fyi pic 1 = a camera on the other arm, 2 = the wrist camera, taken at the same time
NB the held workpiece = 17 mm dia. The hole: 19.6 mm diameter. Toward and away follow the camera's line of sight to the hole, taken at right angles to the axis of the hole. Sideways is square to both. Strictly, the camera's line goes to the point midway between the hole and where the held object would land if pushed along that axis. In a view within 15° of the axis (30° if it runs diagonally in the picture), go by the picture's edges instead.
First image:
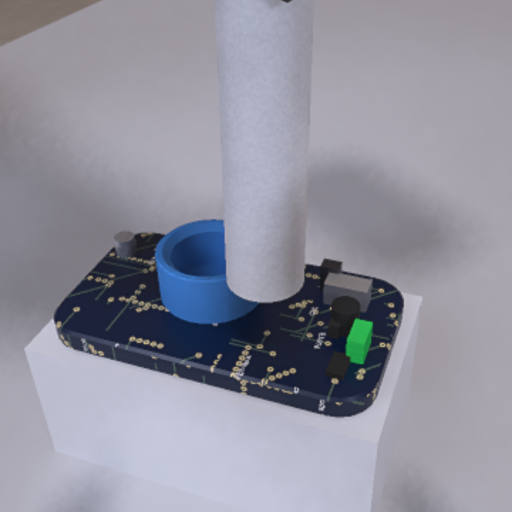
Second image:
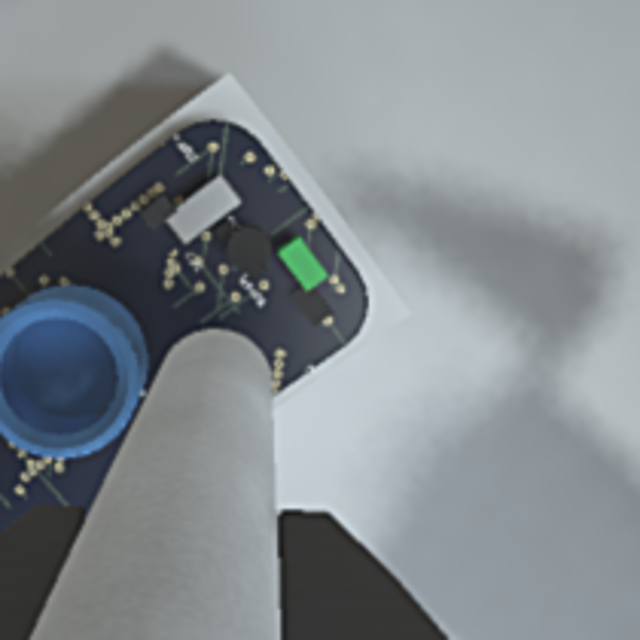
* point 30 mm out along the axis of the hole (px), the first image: (199, 138)
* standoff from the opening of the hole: 6.9 mm
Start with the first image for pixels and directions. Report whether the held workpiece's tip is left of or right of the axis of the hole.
right
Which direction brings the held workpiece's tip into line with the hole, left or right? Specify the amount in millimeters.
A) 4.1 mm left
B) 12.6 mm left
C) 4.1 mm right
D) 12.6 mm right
B
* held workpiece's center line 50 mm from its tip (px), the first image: (264, 53)
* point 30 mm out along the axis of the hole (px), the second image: (13, 435)
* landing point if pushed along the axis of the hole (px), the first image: (266, 302)
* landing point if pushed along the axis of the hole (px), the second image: (217, 374)
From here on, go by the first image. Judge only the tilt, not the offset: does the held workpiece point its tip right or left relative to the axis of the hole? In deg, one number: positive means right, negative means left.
-1
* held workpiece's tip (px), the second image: (215, 385)
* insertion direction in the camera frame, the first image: [0.00, 0.81, 0.59]
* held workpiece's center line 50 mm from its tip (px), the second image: (192, 491)
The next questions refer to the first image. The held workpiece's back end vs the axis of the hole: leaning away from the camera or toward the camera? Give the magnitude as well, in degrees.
away, 1 deg
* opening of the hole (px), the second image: (55, 380)
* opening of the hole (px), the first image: (209, 247)
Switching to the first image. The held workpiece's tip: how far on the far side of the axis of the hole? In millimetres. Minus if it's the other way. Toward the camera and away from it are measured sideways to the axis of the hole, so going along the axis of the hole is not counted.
-22.3
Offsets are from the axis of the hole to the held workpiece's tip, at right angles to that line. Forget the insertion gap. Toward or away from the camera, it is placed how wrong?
Too much toward the camera
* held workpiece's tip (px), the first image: (265, 278)
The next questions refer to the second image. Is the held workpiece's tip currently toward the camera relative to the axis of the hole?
yes
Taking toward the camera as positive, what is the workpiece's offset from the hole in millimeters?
12.0 mm
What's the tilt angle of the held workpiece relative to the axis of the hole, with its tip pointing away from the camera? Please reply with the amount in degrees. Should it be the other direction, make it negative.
1
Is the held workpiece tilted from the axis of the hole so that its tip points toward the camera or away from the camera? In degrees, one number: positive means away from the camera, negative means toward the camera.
1
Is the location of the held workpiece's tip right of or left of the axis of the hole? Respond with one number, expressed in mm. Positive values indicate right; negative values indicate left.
22.6
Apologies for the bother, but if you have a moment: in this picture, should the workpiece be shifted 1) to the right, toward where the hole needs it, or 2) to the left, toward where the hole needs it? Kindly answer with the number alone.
2
